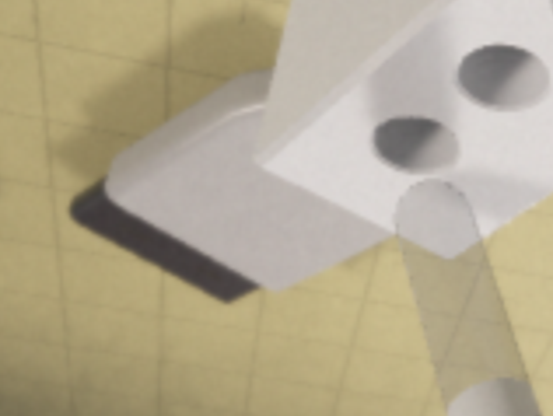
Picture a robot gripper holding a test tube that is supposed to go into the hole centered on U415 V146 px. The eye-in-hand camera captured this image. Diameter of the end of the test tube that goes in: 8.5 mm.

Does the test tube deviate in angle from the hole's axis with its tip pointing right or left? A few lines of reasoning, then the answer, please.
Tip at [424, 190]
20 mm back along its center line: [470, 337]
If it were straight, that would be at [403, 350]
The difference has a component of 63.6 px right
At about 10.07 px/mm, that's 63.6 / 10.07 = 6.3 mm
Its back end leans asin(6.3 / 20) = 18° that way, so its tip points left
Final answer: Left
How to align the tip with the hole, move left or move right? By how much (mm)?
Left, 1.6 mm
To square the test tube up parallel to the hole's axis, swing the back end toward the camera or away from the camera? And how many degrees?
Away, 7°
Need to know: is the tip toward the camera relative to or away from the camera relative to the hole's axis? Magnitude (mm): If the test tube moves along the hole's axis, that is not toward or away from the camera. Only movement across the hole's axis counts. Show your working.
Tip at [424, 190], hole at [415, 146]
Gap along the axis ≈ 1.8 mm
Pushed straight in, it lands at [426, 178]
Its miss has a component of 29.6 px away from the camera
Scale that way ≈ 5.62 px/mm
Offset = 29.6 / 5.62 = 5.3 mm
Final answer: Away, 5.3 mm
